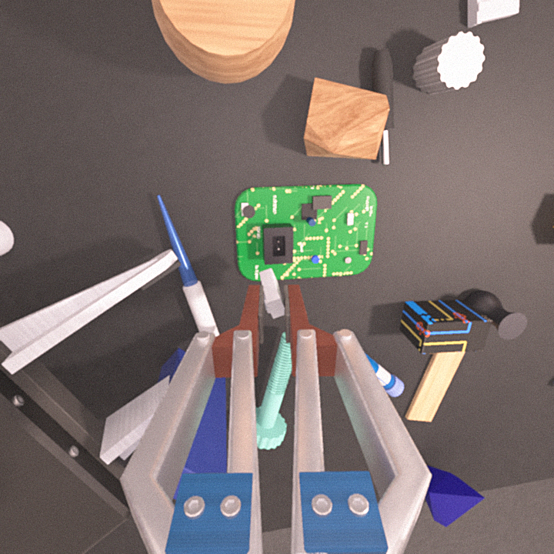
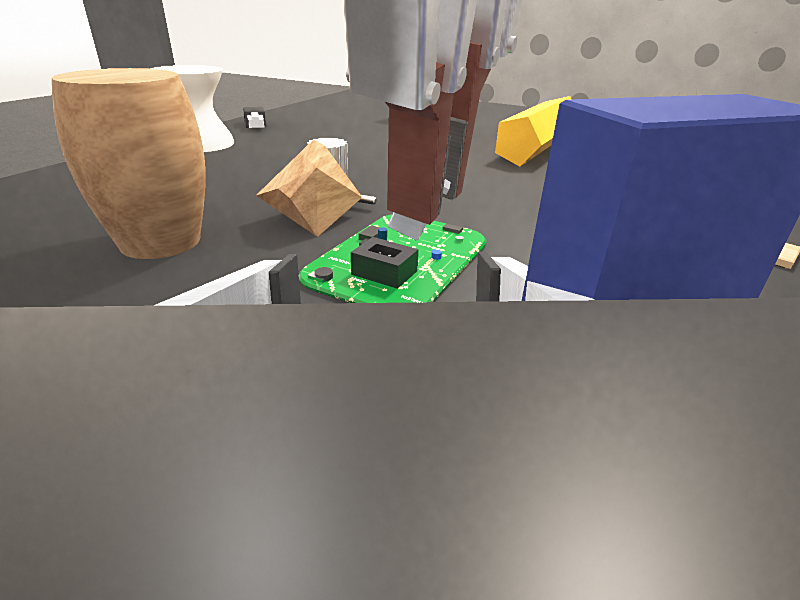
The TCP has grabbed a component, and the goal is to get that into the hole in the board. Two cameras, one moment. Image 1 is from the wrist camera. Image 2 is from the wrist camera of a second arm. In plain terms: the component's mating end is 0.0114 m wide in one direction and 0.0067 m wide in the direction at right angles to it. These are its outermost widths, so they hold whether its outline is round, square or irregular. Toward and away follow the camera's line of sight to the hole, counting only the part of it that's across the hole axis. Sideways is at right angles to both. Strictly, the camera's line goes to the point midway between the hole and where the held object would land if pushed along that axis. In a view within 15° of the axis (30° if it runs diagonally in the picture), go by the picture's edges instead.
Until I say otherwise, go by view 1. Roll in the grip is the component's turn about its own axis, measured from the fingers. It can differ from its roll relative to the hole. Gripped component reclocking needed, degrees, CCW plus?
-16°
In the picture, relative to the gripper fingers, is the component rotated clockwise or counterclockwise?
It's rotated counterclockwise.
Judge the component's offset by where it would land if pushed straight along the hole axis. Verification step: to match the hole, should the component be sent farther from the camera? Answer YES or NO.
NO
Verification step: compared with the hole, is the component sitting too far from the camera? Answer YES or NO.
YES
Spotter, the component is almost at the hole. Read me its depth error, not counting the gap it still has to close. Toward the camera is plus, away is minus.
-8.5 mm
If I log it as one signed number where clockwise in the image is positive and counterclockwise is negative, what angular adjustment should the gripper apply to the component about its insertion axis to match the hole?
20°
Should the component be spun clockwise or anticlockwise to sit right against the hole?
clockwise
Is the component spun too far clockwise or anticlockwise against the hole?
anticlockwise
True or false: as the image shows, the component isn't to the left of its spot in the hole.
False
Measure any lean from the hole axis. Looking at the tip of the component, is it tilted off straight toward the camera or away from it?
Toward
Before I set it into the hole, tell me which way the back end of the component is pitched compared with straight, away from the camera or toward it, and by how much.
Away from the camera by 23°
